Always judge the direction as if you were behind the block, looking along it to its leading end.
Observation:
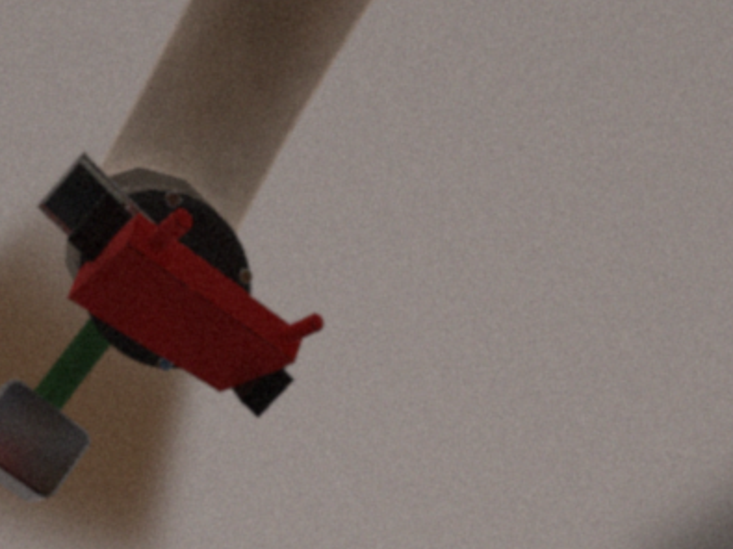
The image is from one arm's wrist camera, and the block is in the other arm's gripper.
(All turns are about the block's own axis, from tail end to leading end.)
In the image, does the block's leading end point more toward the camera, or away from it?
toward
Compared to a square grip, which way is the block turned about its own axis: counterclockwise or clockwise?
clockwise
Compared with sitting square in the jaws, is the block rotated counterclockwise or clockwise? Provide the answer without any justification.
clockwise
